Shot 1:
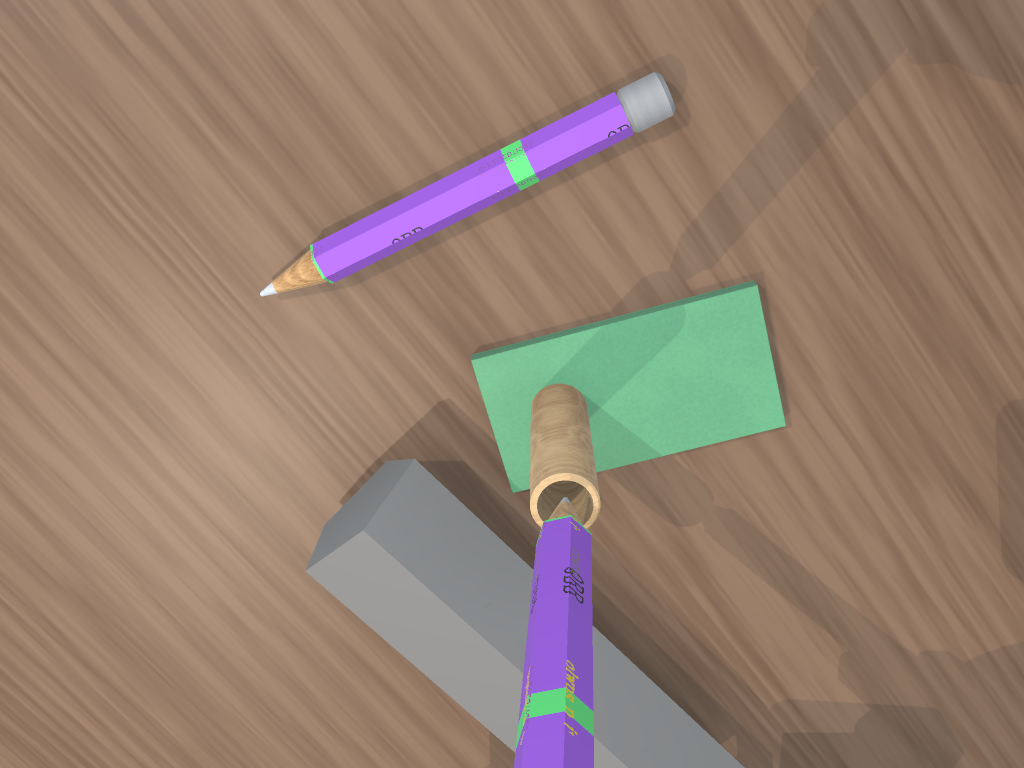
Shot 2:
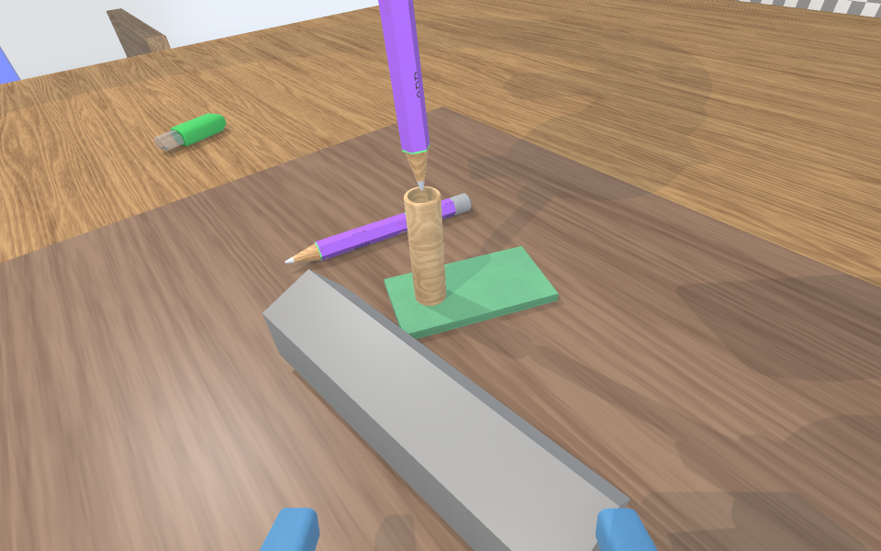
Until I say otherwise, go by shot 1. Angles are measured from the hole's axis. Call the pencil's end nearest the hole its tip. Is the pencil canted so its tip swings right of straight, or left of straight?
Right
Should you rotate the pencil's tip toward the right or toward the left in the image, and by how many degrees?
Toward the left, 3°
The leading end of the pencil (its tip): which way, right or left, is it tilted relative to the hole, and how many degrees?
Right, 3°
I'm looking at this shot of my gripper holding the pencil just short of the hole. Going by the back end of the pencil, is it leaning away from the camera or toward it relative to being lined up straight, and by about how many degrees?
Toward the camera, 2°
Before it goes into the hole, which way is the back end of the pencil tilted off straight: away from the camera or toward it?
The back end is tilted 2° toward the camera.
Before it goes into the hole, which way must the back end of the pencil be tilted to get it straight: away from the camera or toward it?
The back end must be tilted 2° away from the camera.
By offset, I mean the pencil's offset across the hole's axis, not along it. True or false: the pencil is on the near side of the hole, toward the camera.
True
